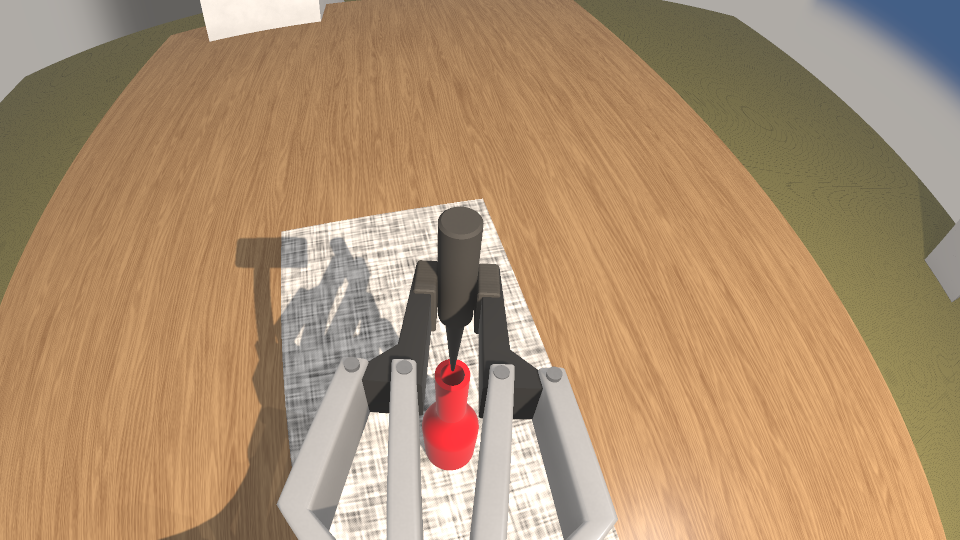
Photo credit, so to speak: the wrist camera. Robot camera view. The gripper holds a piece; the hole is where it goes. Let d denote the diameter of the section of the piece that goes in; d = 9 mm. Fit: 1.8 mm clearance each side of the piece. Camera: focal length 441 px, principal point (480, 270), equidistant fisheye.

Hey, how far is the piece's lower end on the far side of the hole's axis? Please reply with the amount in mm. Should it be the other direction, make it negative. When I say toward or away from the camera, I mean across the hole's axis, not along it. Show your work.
Tip at (452, 369), hole at (452, 374)
Gap along the axis ≈ 9.0 mm
Pushed straight in, it lands at (452, 377)
Its miss has a component of 2.7 px nearer to the camera
Scale that way ≈ 1.77 px/mm
Offset = 2.7 / 1.77 = 1.5 mm
So: -1.5
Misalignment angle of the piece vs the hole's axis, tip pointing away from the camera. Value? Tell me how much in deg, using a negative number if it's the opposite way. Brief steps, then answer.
Tip at (452, 369)
50 mm back along its center line: (455, 315)
If it were straight, that would be at (455, 315)
The difference has a component of 0.0 px nearer to the camera
At about 2.13 px/mm, that's 0.0 / 2.13 = 0.0 mm
Its rear end leans asin(0.0 / 50) = 0° that way
So: 0
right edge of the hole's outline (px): (464, 375)
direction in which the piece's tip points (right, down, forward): [-0.07, 0.62, 0.78]
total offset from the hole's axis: 1.5 mm
